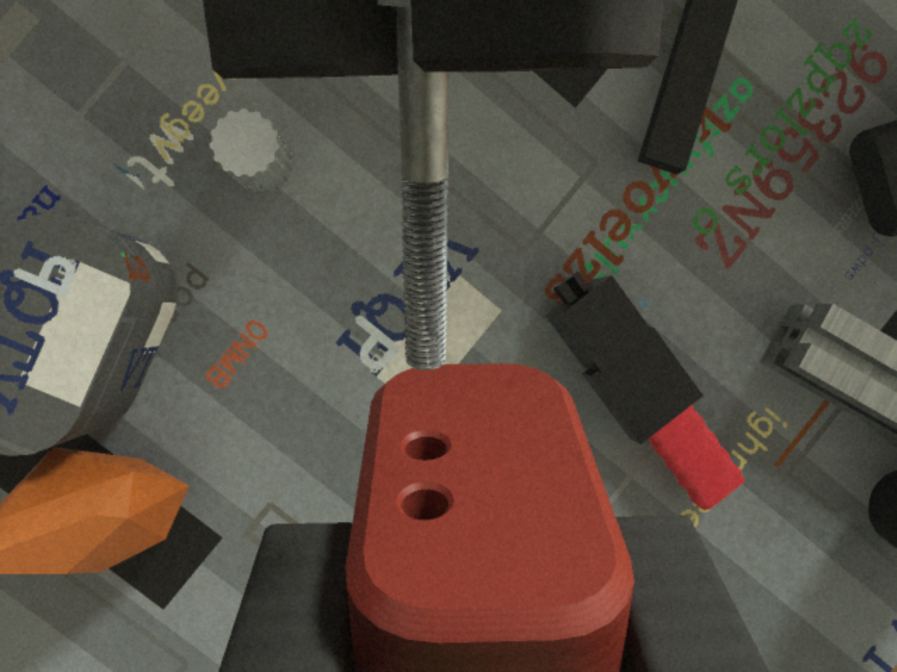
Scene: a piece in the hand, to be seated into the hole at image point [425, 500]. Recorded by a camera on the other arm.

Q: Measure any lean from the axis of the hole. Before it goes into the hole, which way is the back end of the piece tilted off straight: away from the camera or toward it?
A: The back end is tilted 7° toward the camera.

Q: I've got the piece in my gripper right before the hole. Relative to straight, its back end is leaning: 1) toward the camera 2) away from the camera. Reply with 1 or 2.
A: 1

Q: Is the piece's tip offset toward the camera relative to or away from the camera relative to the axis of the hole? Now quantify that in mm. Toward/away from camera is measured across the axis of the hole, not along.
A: toward, 3.0 mm

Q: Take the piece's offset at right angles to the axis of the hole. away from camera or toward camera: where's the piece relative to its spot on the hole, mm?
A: toward camera, 3.0 mm

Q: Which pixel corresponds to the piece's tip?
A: (425, 359)

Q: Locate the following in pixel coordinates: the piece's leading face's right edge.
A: (446, 359)

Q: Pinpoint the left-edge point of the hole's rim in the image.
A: (401, 501)

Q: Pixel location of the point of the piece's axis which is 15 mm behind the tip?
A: (424, 157)

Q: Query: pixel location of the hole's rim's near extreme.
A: (425, 516)

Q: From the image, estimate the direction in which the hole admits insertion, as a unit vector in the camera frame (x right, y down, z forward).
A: [0.01, 0.90, 0.44]

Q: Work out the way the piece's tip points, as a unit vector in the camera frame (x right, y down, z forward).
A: [-0.01, 0.84, 0.54]

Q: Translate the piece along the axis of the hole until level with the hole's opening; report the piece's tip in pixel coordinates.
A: (429, 523)

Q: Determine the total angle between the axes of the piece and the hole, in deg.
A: 7°
